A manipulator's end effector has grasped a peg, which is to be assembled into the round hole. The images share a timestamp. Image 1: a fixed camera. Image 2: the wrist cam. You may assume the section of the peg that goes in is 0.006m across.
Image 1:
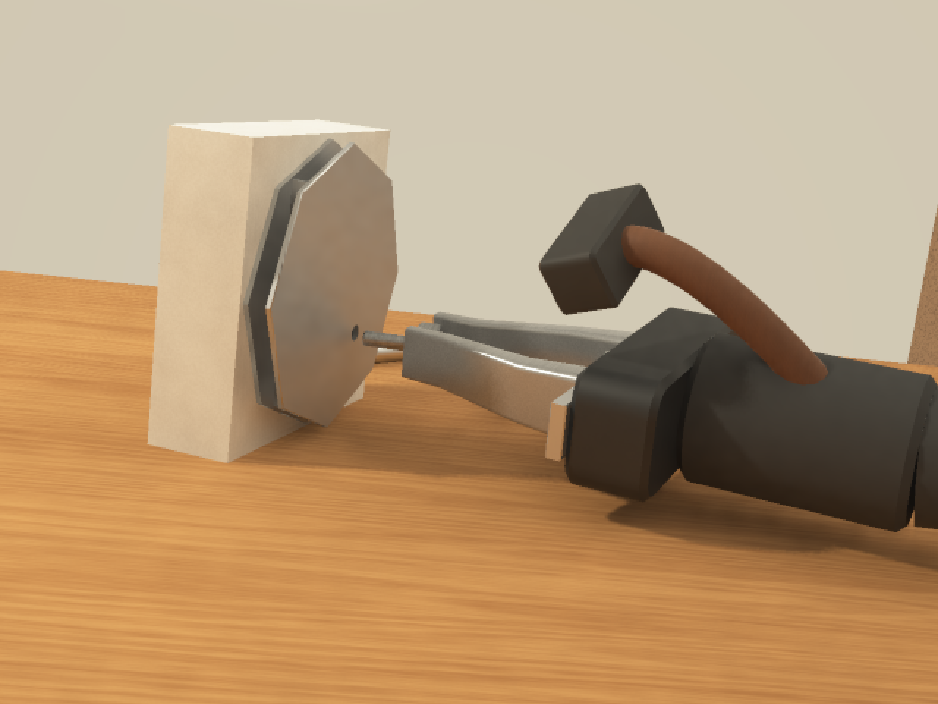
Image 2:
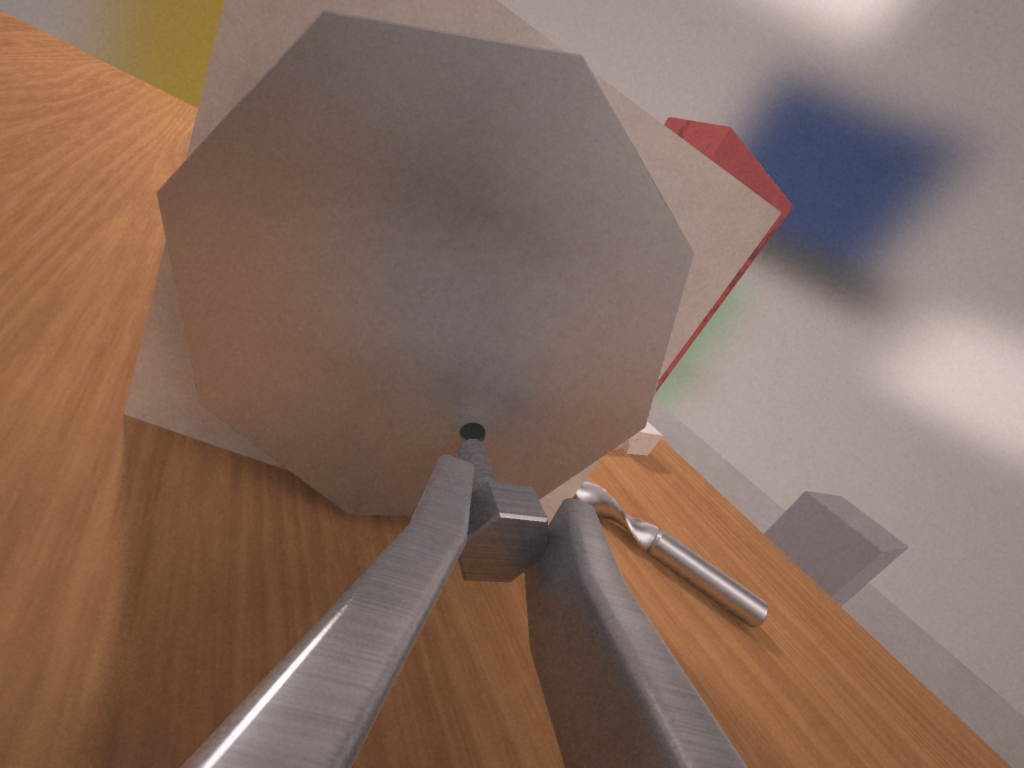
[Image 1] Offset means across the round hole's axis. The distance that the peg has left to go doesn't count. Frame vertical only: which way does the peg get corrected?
Toward the top
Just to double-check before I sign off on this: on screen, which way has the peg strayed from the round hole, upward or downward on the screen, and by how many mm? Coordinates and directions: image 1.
Downward, 1.3 mm
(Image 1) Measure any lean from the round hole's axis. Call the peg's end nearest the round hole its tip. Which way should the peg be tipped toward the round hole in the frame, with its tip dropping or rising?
rising
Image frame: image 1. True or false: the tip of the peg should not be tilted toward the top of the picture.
False
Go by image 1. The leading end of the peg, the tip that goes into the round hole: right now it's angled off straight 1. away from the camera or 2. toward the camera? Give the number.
2
